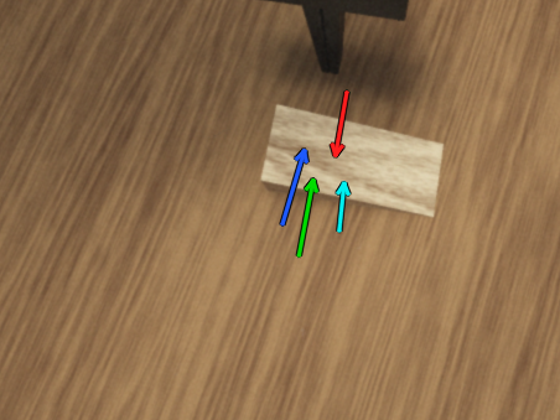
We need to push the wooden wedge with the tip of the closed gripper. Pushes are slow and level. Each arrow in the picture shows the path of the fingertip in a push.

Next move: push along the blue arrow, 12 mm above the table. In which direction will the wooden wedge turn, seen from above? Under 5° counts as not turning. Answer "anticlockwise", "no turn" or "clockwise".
clockwise
